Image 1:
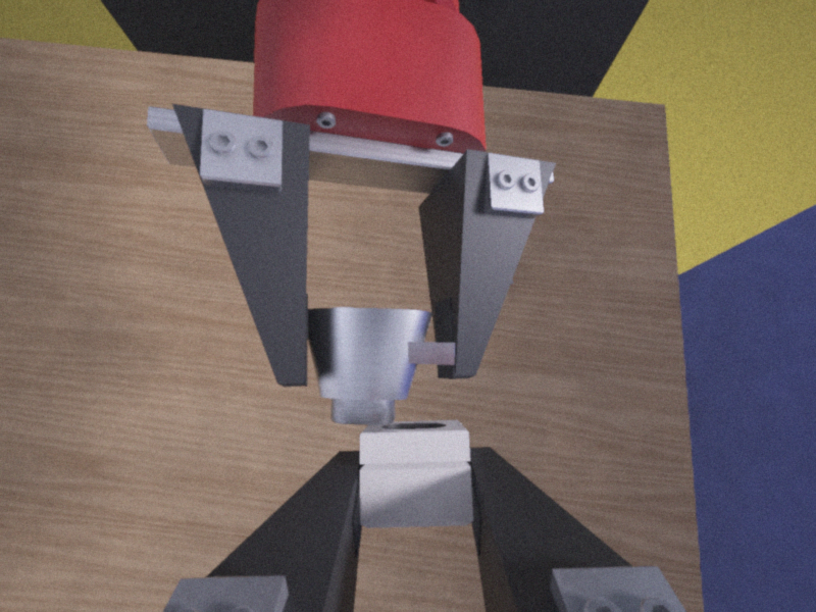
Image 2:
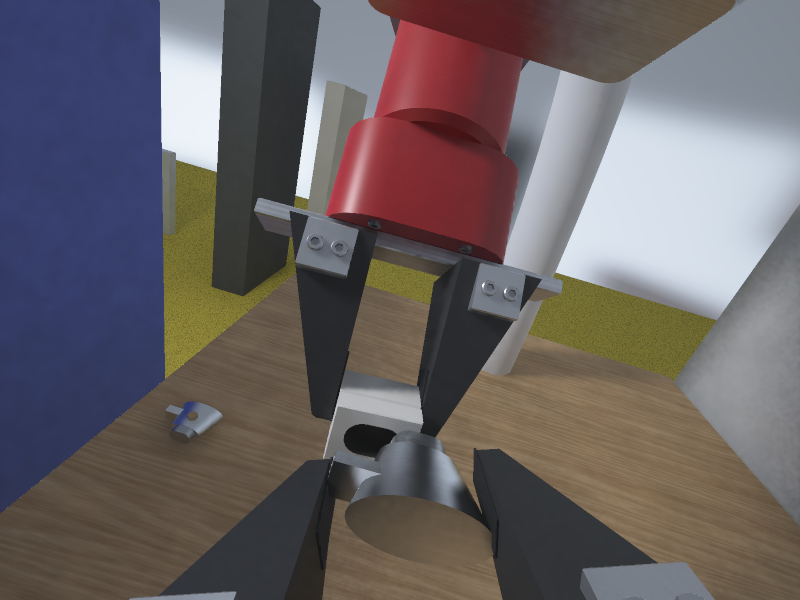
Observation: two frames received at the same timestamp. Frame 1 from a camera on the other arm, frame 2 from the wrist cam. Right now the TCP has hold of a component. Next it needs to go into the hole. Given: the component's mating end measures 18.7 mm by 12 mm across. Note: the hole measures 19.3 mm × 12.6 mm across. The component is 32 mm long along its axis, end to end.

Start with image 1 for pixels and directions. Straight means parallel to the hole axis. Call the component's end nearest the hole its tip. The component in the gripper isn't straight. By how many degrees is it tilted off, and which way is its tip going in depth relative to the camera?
3°, tip away from the camera

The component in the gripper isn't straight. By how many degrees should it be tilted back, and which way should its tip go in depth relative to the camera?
3°, tip toward the camera

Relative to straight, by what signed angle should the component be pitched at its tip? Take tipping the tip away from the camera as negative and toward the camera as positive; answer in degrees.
+3°

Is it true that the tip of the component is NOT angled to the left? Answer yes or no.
no

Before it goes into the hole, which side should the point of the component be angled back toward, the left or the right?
It should be angled back toward the right.

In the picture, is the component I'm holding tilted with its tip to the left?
Yes

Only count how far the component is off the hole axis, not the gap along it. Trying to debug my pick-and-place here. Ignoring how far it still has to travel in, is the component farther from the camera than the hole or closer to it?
Closer

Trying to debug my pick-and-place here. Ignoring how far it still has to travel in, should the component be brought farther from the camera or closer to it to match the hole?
Farther

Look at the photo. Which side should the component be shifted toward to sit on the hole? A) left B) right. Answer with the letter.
B
